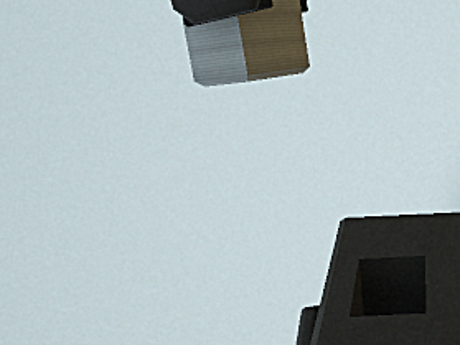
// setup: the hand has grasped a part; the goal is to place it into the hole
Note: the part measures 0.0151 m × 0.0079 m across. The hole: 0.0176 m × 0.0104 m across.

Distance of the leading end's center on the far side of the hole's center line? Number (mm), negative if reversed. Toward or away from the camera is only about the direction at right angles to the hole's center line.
4
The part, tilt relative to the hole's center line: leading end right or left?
right
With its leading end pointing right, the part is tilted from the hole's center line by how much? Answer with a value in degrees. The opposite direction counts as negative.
3
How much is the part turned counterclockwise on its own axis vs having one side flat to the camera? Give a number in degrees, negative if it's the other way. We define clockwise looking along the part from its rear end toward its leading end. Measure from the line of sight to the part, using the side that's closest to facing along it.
-34
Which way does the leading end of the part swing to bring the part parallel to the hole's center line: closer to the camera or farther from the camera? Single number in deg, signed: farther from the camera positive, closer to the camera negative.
11
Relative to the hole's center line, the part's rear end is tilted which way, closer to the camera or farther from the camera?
farther
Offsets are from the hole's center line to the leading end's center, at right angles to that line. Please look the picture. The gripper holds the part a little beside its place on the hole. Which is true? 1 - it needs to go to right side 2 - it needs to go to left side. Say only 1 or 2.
1
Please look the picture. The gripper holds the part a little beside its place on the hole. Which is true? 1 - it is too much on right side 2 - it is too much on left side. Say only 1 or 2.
2
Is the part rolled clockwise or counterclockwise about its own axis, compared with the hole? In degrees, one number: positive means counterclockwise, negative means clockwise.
-21
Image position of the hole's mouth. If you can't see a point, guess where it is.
(390, 284)
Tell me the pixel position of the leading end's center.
(256, 79)
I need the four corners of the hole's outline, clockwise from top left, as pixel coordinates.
(358, 259), (425, 255), (426, 313), (349, 317)
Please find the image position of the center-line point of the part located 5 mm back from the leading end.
(249, 41)
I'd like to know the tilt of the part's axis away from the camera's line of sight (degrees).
89 deg
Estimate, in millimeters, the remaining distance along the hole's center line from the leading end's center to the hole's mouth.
31 mm
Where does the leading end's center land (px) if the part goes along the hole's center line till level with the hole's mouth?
(283, 285)
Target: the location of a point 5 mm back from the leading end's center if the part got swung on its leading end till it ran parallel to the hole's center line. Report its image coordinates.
(251, 41)
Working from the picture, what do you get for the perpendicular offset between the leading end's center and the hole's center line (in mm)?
16 mm
